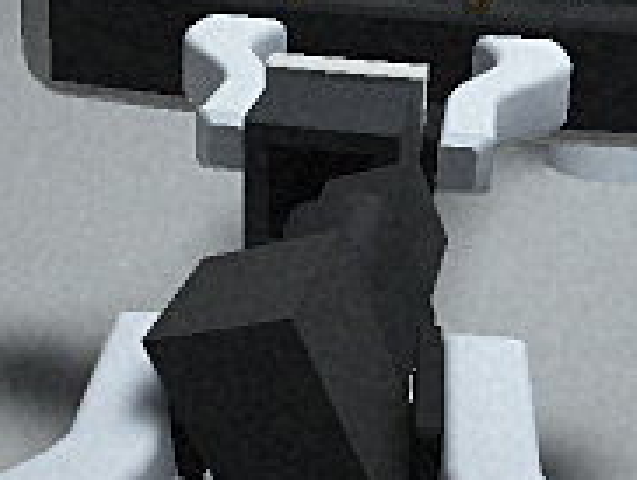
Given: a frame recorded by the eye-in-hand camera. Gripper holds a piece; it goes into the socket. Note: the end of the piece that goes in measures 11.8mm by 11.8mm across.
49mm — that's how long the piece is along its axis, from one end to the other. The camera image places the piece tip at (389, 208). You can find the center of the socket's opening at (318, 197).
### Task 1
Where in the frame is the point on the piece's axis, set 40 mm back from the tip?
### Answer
(307, 398)
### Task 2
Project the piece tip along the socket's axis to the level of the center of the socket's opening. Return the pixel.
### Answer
(391, 202)
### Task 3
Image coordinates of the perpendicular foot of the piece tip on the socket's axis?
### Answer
(316, 203)
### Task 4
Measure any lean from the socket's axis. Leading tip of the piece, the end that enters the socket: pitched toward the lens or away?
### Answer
Toward the lens
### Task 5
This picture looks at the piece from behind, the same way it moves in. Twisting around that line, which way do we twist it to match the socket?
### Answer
Clockwise.
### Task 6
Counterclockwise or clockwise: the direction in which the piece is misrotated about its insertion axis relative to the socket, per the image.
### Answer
counterclockwise
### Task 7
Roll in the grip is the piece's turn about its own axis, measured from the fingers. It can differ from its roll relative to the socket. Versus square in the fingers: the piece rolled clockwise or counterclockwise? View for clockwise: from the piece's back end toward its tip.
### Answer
Counterclockwise
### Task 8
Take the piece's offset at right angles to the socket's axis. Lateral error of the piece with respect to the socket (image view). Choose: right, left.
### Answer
Right
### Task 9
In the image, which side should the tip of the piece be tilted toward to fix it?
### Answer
Left
